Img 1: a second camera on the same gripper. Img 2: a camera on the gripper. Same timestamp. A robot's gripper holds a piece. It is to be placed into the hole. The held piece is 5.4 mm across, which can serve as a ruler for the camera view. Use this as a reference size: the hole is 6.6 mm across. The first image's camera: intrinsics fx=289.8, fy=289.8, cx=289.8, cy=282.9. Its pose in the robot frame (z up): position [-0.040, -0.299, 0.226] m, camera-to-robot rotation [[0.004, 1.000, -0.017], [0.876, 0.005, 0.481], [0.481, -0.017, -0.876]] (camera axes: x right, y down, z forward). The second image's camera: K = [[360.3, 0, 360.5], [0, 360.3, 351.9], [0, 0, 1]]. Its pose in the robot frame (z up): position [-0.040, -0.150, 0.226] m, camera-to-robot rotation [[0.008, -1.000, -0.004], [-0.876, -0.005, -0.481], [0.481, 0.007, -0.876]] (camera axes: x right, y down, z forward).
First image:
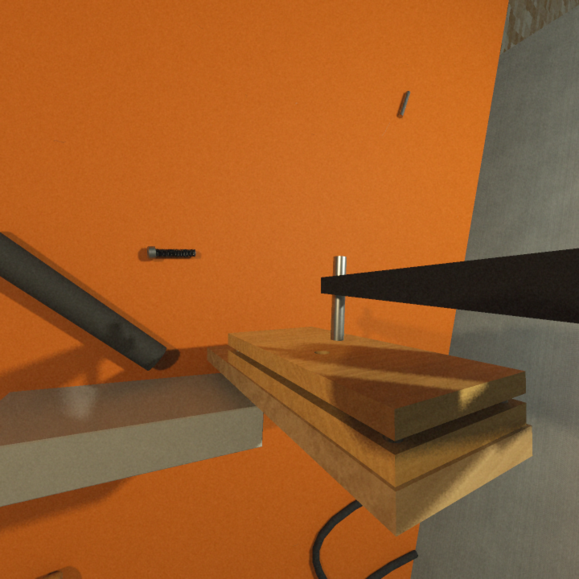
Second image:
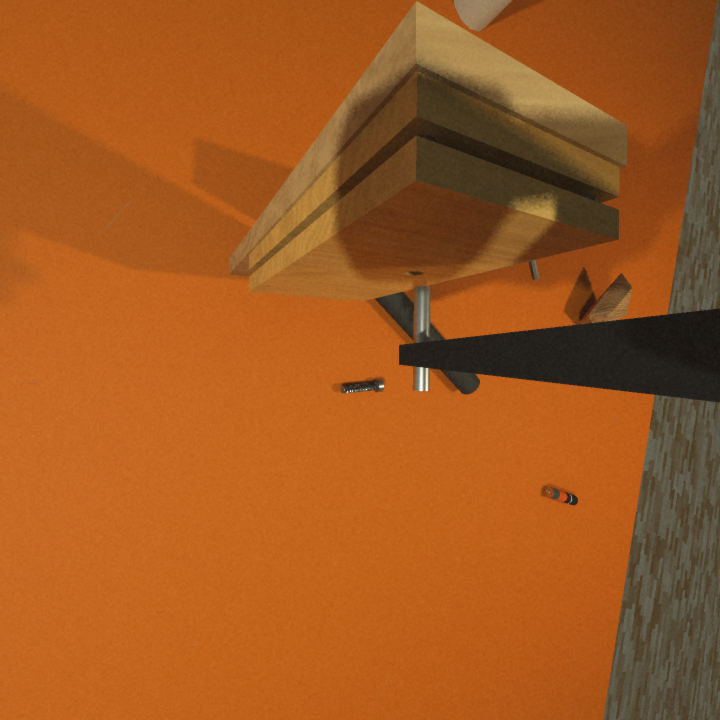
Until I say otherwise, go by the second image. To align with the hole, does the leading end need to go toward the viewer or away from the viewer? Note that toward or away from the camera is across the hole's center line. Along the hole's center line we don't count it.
Away
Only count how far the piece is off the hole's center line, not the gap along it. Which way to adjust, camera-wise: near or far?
Far.
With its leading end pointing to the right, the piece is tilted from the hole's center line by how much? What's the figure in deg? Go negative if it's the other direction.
0
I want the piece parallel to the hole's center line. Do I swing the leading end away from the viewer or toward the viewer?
Toward
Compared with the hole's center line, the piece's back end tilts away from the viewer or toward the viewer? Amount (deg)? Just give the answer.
Toward, 2°
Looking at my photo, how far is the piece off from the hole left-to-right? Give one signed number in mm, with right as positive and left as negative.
+3 mm
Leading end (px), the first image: x=337, y=339
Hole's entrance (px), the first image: x=322, y=352
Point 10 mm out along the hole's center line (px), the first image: x=321, y=328
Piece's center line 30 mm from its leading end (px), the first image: x=339, y=265
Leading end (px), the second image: x=422, y=287
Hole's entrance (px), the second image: x=414, y=273
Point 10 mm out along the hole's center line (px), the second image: x=413, y=301
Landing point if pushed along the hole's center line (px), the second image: x=422, y=268
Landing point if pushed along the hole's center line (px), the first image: x=337, y=355
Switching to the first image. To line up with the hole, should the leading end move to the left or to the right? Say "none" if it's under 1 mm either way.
Left
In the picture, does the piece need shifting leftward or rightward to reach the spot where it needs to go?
It needs shifting leftward.
